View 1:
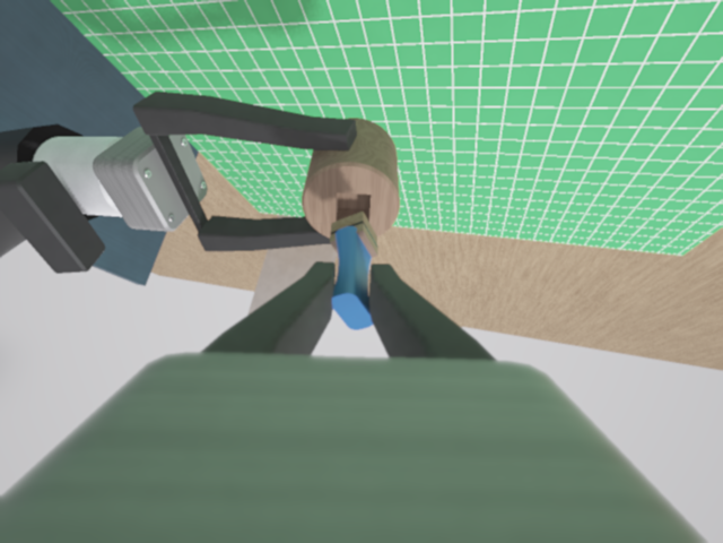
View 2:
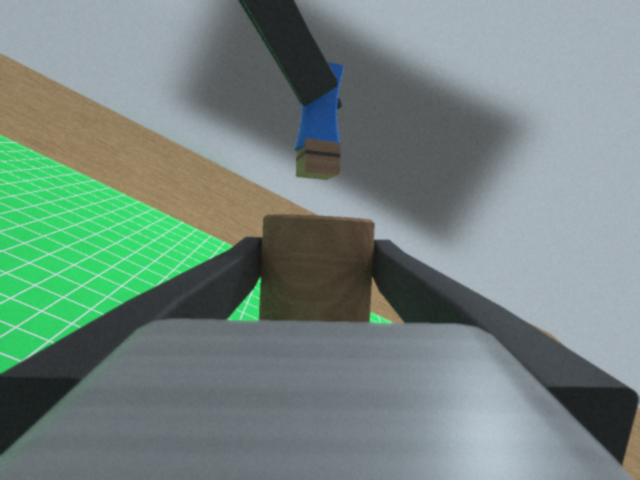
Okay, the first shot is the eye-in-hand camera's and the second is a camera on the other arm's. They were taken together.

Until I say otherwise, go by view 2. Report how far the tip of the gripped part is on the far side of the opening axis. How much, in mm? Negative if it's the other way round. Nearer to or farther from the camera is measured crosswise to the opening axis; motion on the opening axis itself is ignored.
2.5

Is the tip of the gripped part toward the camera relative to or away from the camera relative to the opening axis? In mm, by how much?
Away, 2.5 mm

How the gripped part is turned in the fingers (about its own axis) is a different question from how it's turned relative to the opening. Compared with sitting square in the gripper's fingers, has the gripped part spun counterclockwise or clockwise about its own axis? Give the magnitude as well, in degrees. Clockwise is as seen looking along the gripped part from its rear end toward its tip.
Counterclockwise, 27 degrees

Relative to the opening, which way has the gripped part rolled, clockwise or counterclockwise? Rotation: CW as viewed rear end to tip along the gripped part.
Counterclockwise

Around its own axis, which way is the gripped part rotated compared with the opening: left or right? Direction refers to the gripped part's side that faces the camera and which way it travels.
Right

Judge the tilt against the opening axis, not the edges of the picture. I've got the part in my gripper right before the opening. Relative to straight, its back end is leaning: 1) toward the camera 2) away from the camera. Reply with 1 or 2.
2

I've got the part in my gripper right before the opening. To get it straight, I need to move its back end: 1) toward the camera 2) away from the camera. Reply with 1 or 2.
1
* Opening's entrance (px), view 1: (352, 208)
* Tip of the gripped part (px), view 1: (354, 228)
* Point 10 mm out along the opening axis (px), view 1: (351, 219)
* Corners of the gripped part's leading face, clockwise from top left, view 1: (332, 222), (362, 211), (376, 235), (347, 245)
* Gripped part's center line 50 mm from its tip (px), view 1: (352, 300)
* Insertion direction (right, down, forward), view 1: [0.04, -0.72, 0.70]
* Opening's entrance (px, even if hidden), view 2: (320, 218)
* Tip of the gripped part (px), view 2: (317, 175)
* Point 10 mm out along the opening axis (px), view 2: (321, 198)
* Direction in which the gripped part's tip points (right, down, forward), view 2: [-0.03, 1.00, -0.01]
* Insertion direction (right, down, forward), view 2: [-0.05, 1.00, 0.03]
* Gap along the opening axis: 21.8 mm
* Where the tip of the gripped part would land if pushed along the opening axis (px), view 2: (315, 217)
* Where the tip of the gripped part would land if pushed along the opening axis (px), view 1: (356, 204)

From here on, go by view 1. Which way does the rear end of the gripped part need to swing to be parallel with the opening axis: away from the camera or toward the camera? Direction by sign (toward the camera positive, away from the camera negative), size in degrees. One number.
-1
